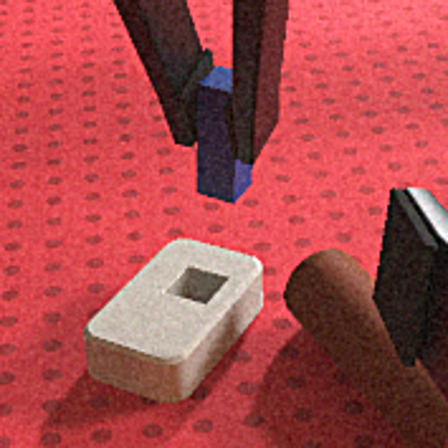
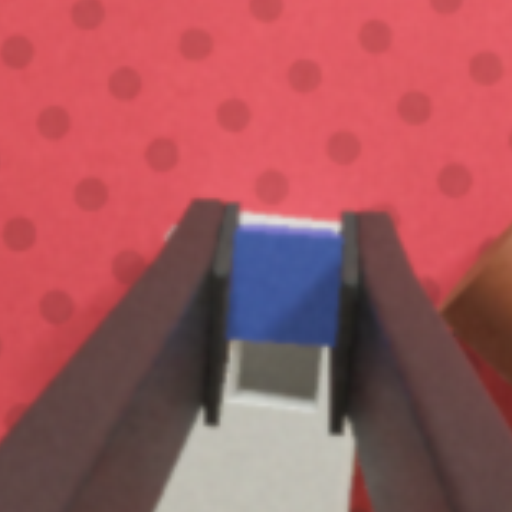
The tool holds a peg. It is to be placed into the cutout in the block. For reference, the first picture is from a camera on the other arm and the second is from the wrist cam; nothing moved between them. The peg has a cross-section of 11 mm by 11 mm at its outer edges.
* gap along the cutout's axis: 23 mm
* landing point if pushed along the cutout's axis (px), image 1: (227,259)

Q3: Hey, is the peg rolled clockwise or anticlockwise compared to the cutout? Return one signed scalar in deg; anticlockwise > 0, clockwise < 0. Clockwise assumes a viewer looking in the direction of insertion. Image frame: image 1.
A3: 2
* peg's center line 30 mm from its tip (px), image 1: (227,89)
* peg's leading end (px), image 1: (223,188)
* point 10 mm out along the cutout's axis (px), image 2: (269,367)
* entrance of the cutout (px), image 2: (276,358)

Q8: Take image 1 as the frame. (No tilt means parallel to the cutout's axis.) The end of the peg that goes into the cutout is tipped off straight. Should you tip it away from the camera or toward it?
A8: toward

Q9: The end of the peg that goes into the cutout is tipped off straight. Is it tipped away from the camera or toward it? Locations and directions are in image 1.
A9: away
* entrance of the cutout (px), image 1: (196,284)
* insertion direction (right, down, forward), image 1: [0.08, 0.91, 0.40]
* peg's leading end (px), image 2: (286,269)
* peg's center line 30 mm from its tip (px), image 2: (285,286)
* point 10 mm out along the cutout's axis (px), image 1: (194,254)
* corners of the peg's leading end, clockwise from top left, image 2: (246,222), (333,228), (326,317), (238,311)
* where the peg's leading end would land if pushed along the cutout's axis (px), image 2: (300,261)

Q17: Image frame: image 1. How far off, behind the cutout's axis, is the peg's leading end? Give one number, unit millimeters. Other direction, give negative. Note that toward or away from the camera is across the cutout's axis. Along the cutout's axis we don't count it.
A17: 11

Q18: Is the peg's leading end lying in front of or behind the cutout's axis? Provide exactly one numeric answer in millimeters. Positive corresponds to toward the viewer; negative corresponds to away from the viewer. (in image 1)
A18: -11

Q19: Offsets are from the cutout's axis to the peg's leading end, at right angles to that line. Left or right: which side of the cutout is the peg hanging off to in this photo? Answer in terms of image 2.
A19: right

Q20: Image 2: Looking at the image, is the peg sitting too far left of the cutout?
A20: No
